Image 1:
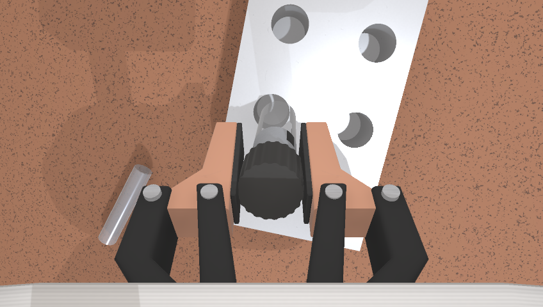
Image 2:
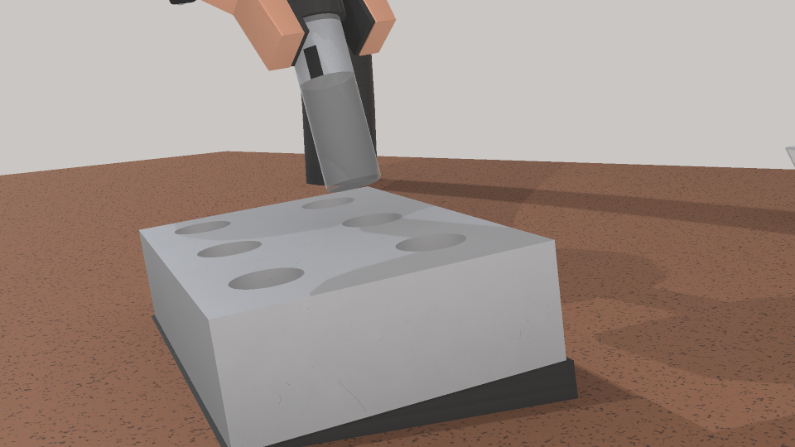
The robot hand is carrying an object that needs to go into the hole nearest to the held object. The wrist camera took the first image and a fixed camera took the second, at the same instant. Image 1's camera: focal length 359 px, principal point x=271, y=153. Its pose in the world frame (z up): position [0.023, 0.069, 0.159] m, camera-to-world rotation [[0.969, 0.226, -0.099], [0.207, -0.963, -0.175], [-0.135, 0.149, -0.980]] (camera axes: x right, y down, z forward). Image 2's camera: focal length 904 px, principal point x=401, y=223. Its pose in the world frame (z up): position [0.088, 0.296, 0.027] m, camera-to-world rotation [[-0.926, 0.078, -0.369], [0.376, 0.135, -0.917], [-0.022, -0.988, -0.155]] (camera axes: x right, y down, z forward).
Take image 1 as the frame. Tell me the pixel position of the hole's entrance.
x=271, y=112

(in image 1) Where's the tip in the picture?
x=278, y=117

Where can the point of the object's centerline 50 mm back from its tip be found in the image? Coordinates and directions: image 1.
x=272, y=171

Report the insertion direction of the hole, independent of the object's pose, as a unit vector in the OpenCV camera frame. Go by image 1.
[0.02, -0.17, 0.98]

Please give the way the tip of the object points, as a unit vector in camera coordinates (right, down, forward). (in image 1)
[0.05, -0.44, 0.89]

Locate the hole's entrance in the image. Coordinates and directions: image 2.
x=372, y=219

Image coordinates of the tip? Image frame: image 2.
x=354, y=185

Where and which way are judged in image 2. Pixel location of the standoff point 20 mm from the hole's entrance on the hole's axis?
x=362, y=149

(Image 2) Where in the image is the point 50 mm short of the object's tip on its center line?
x=310, y=15

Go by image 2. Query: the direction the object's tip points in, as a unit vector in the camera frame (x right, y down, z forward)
[0.25, 0.97, -0.06]

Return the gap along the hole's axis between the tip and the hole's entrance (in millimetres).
10 mm

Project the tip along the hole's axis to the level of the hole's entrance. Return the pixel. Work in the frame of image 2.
x=359, y=221

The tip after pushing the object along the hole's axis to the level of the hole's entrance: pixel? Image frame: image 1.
x=278, y=115

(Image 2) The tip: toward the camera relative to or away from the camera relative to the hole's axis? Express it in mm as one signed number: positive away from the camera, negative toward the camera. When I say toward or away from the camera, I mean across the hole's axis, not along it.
0

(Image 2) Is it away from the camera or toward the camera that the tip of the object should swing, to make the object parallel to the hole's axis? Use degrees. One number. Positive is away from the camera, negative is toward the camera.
15

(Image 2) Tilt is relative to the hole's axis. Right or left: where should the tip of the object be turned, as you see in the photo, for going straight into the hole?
left

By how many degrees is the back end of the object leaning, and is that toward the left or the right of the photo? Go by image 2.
7°, toward the left.
